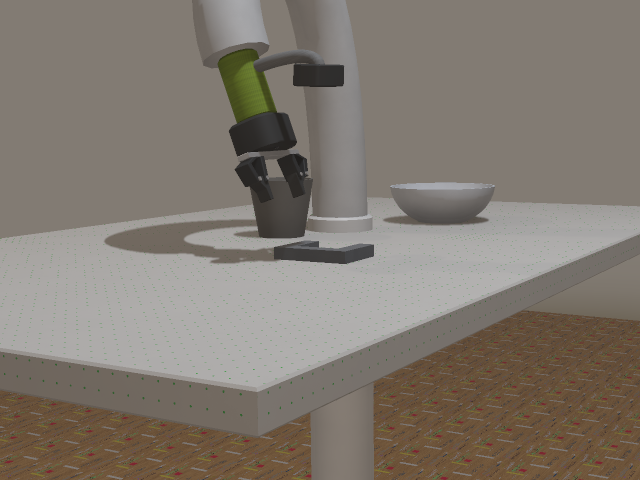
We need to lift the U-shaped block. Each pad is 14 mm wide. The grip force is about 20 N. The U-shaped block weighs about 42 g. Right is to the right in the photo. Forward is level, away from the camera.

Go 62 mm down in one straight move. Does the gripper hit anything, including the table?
Yes.
